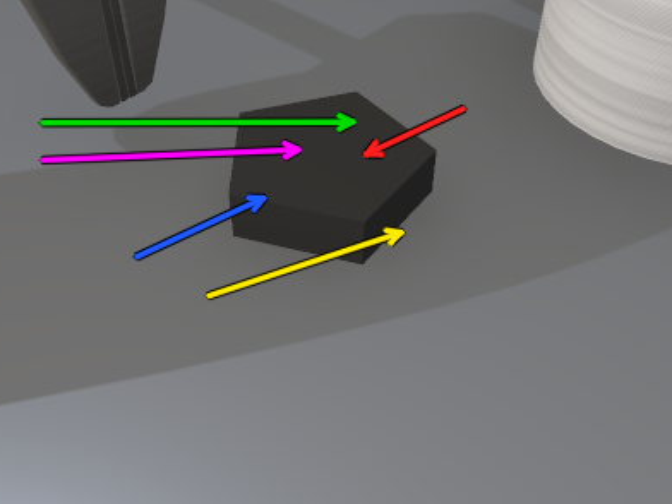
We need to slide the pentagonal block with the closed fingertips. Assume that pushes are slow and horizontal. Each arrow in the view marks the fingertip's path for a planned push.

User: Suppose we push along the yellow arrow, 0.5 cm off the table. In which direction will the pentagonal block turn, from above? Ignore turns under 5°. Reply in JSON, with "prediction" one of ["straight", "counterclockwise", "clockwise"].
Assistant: {"prediction": "counterclockwise"}
